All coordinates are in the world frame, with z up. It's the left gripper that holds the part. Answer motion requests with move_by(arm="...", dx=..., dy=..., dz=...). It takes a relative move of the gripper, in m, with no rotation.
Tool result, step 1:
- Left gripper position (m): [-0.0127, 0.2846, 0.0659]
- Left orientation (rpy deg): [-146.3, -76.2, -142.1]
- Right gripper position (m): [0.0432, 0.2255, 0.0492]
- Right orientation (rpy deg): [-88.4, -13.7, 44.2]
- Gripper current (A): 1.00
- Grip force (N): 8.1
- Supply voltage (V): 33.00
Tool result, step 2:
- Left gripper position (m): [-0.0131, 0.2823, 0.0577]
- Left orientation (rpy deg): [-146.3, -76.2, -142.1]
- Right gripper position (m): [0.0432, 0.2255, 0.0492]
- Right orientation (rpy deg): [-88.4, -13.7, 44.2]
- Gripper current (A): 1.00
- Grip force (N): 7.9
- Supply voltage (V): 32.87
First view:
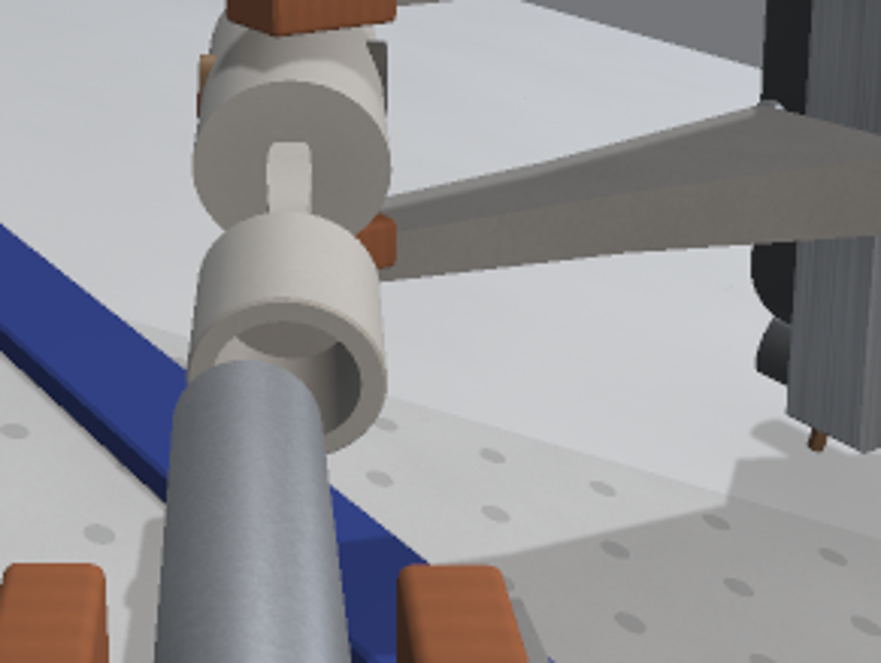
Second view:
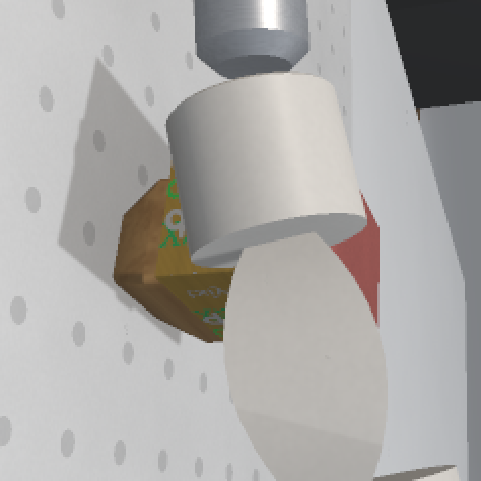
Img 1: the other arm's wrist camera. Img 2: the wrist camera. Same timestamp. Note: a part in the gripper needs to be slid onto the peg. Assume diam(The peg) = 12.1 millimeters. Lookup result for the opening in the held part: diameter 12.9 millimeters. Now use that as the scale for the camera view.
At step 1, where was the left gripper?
[-0.0127, 0.2846, 0.0659]
